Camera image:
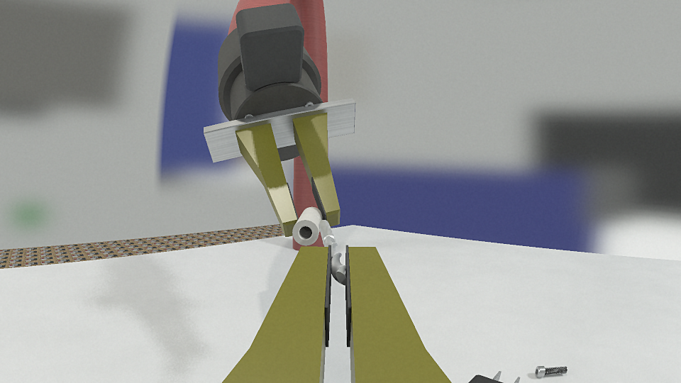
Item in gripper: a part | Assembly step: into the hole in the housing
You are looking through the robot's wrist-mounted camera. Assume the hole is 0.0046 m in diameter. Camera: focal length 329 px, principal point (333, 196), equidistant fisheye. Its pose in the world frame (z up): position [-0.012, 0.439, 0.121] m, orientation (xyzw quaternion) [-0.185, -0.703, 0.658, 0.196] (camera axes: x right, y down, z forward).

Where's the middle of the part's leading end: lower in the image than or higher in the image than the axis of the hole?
Higher

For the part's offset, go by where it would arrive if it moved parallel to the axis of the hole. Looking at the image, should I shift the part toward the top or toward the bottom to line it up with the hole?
Shift it toward the bottom of the image.

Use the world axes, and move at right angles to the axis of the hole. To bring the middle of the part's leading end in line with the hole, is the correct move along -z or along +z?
-z

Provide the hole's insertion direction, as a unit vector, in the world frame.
[-0.53, -0.85, 0.07]

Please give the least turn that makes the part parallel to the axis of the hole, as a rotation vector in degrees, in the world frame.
[0, 0, -6]

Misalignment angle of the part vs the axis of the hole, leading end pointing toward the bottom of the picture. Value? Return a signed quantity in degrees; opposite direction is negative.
0.1

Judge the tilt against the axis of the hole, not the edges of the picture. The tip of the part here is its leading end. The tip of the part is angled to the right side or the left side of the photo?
It is angled to the left side.

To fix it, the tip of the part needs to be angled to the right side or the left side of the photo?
It needs to be angled to the right side.

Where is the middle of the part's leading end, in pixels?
(323, 224)

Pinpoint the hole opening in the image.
(305, 232)

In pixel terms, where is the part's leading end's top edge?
(323, 219)

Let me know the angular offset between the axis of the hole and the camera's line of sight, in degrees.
14.6 degrees

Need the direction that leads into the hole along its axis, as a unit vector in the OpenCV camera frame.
[0.01, -0.12, 0.99]

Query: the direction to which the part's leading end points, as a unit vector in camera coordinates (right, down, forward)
[-0.10, -0.12, 0.99]

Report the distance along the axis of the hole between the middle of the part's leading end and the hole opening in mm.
Hard to tell when looking along the axis: roughly 0 to 6 mm. A side view would help.

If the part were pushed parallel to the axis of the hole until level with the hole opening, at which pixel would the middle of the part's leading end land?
(323, 223)

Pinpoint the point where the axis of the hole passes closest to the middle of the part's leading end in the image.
(305, 234)

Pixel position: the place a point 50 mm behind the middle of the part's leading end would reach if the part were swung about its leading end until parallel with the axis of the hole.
(312, 276)

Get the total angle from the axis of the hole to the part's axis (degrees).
6.5 degrees
